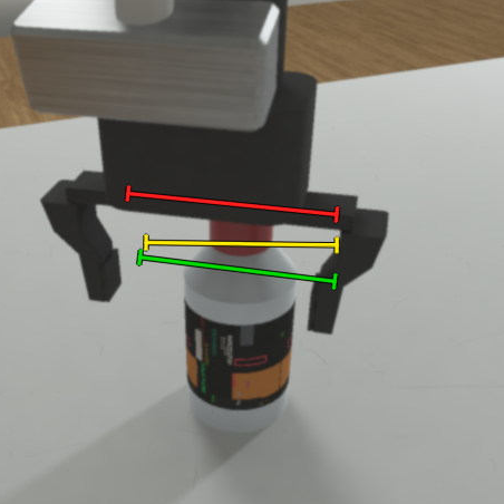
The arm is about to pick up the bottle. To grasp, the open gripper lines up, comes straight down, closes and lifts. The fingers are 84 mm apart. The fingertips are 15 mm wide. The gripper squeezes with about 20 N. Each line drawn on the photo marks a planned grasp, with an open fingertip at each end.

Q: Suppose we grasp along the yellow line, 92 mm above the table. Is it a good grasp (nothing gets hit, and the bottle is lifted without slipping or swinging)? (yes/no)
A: yes
